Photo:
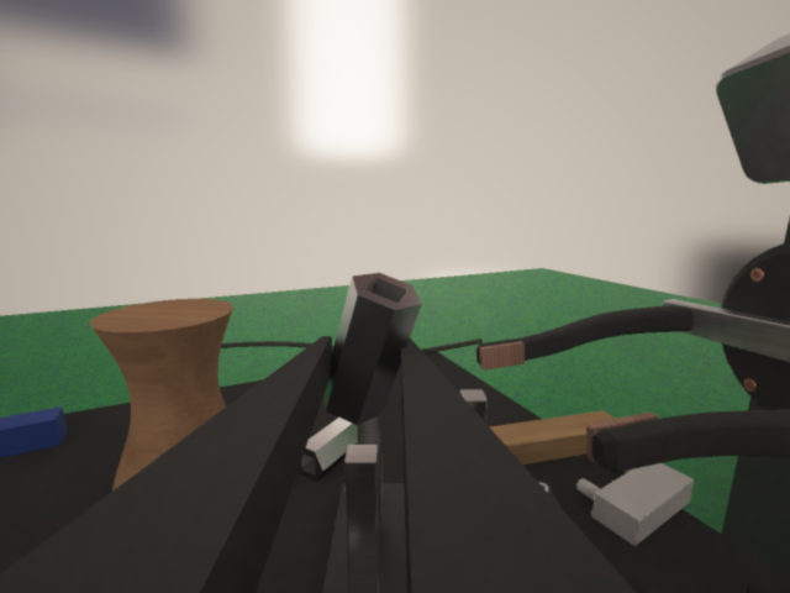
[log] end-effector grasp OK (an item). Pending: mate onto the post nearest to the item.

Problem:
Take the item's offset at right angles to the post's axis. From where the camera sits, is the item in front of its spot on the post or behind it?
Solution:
behind

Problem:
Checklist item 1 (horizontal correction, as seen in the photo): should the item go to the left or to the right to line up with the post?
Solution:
Right

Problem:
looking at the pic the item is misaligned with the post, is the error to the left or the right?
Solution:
to the left

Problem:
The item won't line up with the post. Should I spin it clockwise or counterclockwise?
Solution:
Spin it 15° counterclockwise.

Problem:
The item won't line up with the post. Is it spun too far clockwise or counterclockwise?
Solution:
It's spun 15° too far clockwise.

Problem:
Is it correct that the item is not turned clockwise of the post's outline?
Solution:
No

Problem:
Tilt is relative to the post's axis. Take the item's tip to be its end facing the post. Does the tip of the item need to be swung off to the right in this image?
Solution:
Yes.

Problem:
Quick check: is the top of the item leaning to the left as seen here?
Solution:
No.

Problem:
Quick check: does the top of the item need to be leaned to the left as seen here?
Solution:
Yes.

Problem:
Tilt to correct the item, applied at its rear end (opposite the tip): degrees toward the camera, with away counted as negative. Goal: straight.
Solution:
-16°

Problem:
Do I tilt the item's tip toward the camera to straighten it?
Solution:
Yes.
